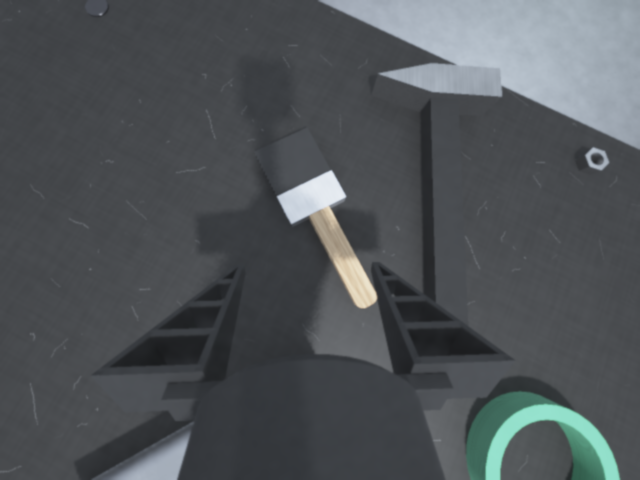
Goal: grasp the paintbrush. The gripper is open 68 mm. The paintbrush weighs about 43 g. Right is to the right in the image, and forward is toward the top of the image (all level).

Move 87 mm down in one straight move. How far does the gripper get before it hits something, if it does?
About 70 mm

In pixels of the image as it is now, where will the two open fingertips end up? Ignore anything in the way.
(268, 274) and (348, 273)

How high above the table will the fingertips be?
-4 mm
